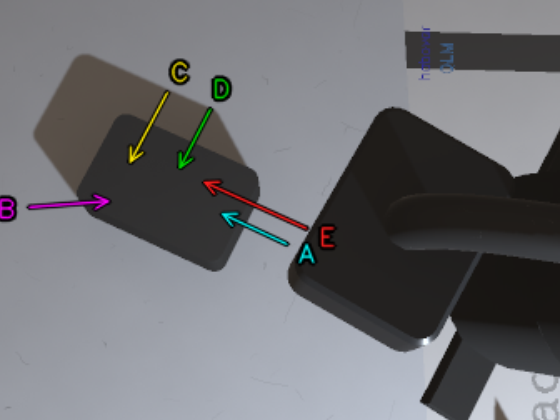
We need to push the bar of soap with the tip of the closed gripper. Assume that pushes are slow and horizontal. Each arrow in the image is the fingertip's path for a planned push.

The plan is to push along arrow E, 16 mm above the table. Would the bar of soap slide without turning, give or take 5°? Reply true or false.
false

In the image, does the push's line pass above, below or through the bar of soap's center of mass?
Above it

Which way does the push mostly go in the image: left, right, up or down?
left

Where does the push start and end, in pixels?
From (306, 228) to (205, 182)
